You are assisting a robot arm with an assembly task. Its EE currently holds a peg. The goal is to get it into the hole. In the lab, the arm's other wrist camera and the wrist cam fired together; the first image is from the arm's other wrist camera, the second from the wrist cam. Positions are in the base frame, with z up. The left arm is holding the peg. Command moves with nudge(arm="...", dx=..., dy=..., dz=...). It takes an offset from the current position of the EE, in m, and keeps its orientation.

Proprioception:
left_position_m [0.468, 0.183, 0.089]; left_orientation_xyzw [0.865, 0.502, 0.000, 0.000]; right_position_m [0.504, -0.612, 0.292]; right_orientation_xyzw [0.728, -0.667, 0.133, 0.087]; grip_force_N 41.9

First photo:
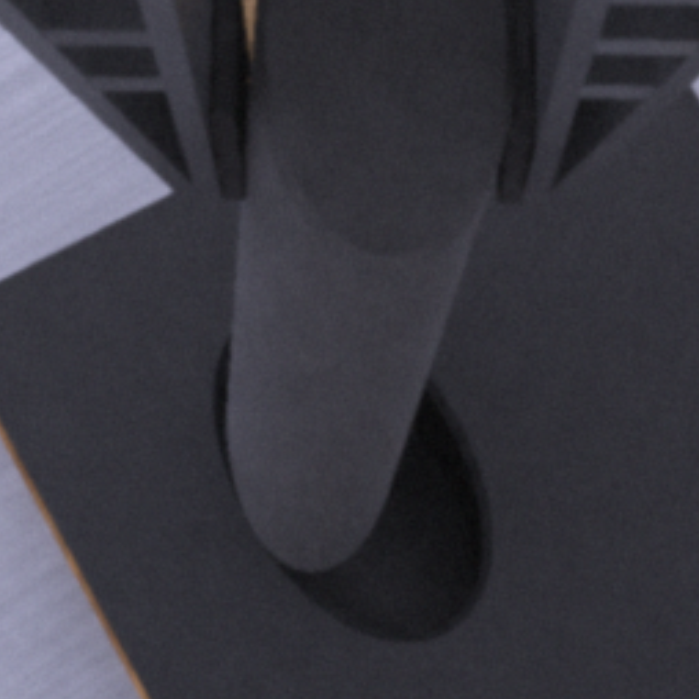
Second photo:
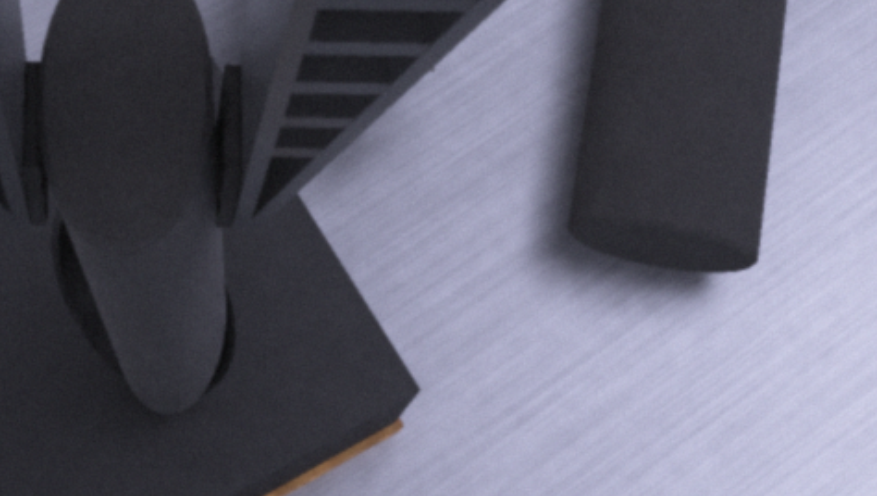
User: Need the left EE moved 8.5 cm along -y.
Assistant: nudge(arm="left", dx=0.000, dy=-0.085, dz=0.000)
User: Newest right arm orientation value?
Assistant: [0.728, -0.667, 0.133, 0.087]
